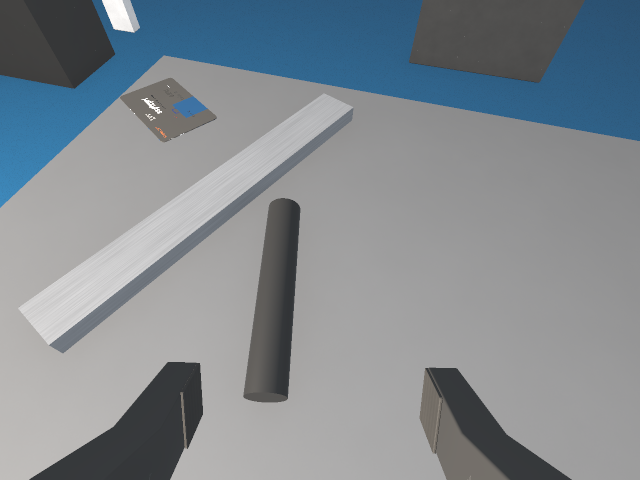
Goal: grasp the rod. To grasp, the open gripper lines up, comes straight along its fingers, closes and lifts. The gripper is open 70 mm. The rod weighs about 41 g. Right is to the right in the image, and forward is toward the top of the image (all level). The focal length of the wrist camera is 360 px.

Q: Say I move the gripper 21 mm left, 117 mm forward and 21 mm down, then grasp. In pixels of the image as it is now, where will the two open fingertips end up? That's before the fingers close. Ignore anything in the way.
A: (214, 174) and (340, 178)

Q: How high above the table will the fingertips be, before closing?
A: 59 mm

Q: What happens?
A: The fingers miss it, and close on air.

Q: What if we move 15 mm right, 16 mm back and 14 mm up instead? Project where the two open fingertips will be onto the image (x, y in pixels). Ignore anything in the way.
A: (235, 439) and (501, 444)

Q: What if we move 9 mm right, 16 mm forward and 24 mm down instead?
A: (246, 362) and (422, 366)

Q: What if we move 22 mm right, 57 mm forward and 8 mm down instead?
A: (284, 253) and (446, 257)

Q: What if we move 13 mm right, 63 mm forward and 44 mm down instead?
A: (270, 281) and (405, 284)
